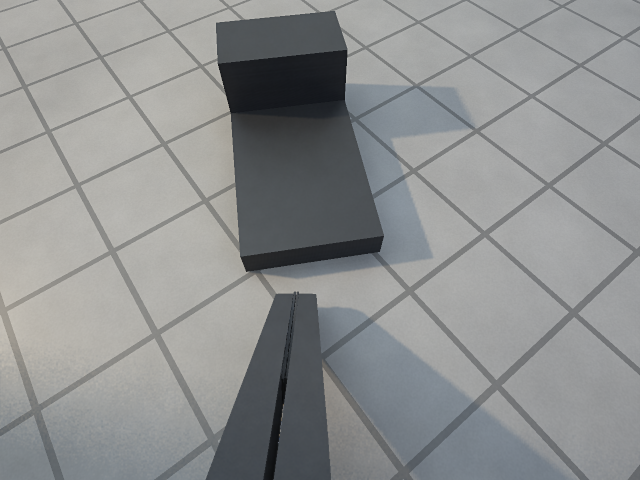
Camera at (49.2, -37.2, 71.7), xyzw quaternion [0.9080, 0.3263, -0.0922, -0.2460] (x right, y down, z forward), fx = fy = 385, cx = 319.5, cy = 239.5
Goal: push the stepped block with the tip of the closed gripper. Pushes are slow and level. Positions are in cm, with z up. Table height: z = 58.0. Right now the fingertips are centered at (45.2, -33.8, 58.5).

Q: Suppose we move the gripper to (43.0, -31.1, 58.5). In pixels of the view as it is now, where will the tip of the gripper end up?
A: (299, 222)

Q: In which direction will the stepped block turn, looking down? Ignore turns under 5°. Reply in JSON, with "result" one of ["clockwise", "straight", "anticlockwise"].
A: {"result": "straight"}
